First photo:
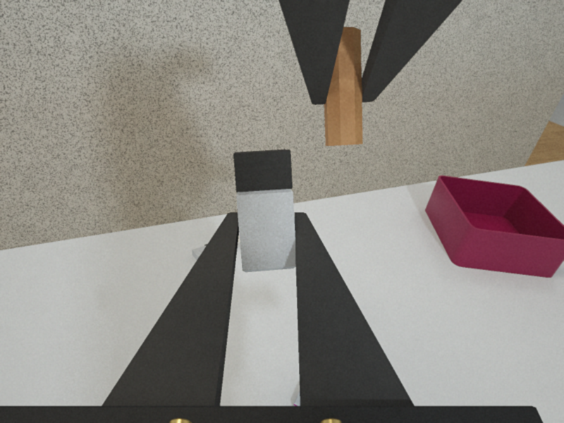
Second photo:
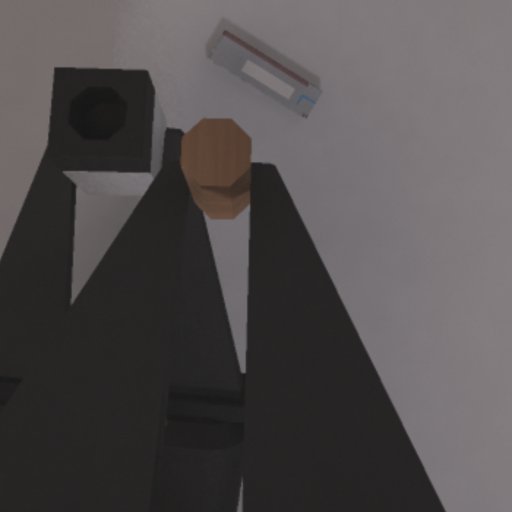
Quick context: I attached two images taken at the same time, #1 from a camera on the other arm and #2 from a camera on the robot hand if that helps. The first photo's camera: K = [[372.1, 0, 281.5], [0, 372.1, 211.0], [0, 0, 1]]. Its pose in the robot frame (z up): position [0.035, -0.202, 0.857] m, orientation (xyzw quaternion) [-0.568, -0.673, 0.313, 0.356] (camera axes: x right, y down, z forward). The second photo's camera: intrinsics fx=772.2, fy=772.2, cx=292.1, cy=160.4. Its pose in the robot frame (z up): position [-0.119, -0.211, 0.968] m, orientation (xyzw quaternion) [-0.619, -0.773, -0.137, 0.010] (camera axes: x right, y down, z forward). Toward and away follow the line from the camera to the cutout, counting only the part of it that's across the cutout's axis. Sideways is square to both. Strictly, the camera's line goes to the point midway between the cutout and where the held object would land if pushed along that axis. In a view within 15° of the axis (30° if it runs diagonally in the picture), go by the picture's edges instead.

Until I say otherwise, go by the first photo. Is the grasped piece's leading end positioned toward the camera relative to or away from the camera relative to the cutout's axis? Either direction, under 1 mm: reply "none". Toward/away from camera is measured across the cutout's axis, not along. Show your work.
The first photo: tip at [343, 145], cutout at [261, 150]
The second photo: tip at [222, 192], cutout at [97, 112]
Let g be the gap along the axis, d the offset away from the first photo's camera, and s the offset to the right in the first photo
s ≈ 29.4 mm
In the first photo it looks 0.3 mm out along the axis: 1.0 g + 0.01 d = 0.3
In the second photo it looks -27.7 mm out along the axis: 0.34 g + 0.69 d - 0.64 s = -27.7
Solving: g = 0.4 mm, d = -13.1 mm
Answer: Toward
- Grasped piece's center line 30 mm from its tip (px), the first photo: [341, 51]
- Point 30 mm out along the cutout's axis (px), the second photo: [65, 63]
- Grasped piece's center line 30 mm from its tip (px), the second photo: [217, 159]
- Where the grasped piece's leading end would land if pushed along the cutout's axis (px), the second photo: [222, 192]
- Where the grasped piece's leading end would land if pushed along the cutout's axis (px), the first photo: [343, 146]
